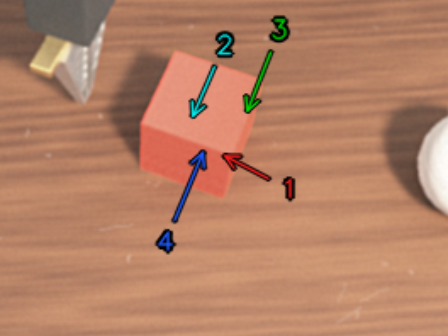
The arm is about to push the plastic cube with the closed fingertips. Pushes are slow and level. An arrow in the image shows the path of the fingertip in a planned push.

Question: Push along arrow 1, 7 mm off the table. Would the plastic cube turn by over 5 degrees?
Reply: No

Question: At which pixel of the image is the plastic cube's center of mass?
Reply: (199, 125)
